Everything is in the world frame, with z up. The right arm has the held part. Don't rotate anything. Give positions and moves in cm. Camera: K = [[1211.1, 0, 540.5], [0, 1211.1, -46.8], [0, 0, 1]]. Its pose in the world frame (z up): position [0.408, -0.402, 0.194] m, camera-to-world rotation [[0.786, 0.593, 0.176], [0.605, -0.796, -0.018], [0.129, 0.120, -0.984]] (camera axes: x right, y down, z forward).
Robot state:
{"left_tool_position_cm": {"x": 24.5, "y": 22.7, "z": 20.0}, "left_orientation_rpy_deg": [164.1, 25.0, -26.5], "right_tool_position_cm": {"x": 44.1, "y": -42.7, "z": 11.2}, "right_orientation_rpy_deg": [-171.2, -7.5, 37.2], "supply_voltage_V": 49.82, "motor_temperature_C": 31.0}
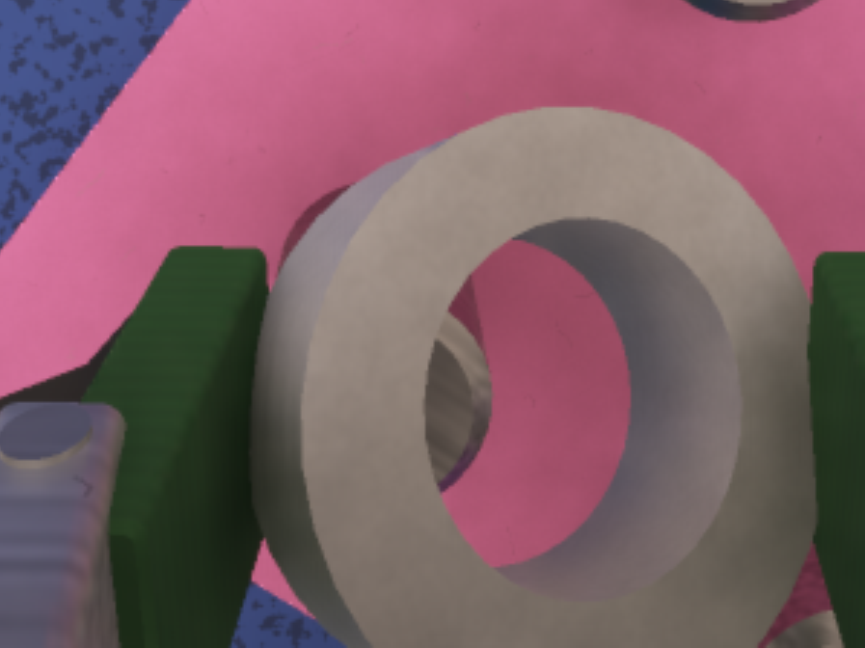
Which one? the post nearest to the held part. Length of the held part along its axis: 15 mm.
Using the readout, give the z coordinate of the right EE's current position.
11.2
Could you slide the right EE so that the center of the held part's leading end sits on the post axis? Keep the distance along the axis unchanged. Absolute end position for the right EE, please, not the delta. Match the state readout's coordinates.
{"x": 44.1, "y": -44.2, "z": 11.2}
